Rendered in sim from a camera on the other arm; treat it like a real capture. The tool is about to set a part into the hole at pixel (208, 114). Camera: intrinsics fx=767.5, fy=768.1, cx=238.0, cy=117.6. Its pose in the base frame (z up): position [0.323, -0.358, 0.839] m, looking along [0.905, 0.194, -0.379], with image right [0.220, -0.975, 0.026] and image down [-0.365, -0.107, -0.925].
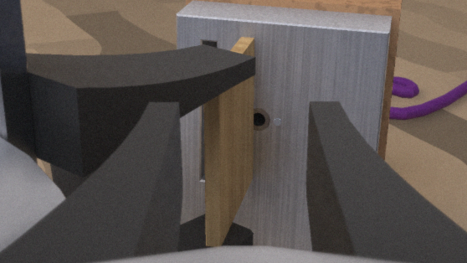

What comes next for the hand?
Shift the part 10.8 mm left and 2.2 mm down in the image. Then guide it straight in.
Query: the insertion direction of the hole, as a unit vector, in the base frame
[1.00, 0.00, 0.00]
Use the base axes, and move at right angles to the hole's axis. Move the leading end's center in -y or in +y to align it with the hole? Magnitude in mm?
+y, 10.7 mm
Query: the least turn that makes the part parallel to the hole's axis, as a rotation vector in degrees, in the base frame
[0, 0, 0]
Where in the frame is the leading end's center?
(247, 109)
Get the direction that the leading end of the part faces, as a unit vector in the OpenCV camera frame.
[0.22, -0.36, 0.90]
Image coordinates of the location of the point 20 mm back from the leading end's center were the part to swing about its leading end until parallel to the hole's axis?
(230, 139)
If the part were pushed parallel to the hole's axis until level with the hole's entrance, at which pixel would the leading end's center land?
(247, 109)
